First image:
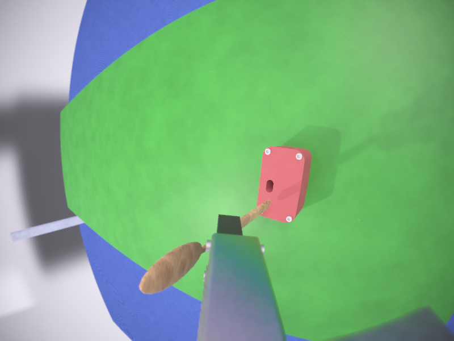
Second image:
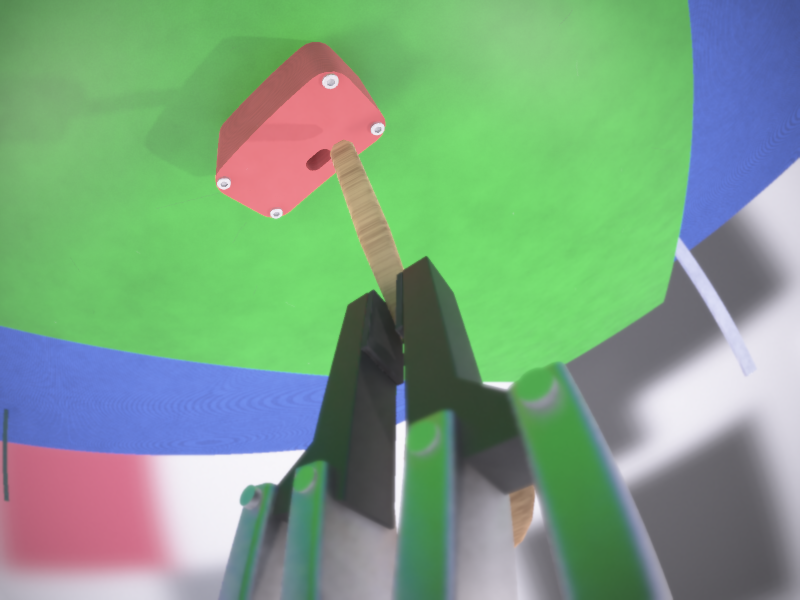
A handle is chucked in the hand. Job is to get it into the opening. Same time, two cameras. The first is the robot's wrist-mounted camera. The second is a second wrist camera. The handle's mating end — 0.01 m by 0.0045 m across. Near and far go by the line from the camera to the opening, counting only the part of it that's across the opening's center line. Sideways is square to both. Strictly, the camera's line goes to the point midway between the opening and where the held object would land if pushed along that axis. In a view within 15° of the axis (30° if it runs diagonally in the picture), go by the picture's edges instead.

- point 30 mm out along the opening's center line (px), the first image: (256, 193)
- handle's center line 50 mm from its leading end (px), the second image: (374, 233)
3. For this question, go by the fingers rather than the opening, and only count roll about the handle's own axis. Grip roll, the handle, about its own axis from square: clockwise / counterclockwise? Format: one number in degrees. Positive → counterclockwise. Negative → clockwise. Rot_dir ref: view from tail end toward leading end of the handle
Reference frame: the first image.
-10
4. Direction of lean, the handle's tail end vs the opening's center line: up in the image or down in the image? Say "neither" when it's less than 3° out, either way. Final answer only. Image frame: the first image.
neither
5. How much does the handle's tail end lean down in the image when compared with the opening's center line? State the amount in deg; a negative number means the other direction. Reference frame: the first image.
1
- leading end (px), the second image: (339, 144)
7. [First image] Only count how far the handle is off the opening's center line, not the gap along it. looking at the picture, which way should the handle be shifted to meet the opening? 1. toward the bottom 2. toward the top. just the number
2
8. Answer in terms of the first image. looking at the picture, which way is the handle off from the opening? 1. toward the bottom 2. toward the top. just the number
1
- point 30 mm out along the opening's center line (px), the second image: (332, 205)
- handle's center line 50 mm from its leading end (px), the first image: (244, 220)
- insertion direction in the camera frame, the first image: [0.55, -0.12, 0.83]
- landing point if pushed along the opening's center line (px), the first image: (272, 200)
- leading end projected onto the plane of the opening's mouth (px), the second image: (335, 133)
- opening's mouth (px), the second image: (319, 159)
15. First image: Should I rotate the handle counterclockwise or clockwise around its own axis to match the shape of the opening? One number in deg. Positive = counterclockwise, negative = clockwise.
13
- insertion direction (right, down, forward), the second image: [-0.32, -0.82, 0.47]
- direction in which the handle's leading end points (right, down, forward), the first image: [0.54, -0.13, 0.83]
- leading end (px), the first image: (269, 202)
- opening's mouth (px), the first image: (269, 186)
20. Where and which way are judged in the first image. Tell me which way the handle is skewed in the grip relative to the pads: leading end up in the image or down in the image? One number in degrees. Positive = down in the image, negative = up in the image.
0
